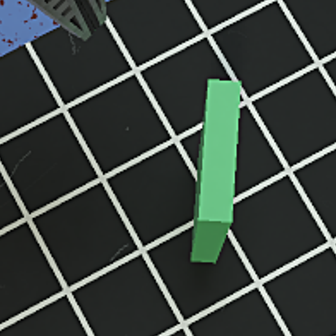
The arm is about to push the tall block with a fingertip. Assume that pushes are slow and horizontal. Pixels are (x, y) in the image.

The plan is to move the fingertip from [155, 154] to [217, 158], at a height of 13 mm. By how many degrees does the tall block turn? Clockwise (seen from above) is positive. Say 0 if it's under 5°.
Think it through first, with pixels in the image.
In the image, it goes mostly right.
The center of mass is at [212, 183]. Projected to the push's height, it's at [208, 202].
The push's line passes above the center of mass.
Pushing right, above the center of mass, turns it clockwise.
Answer: 24
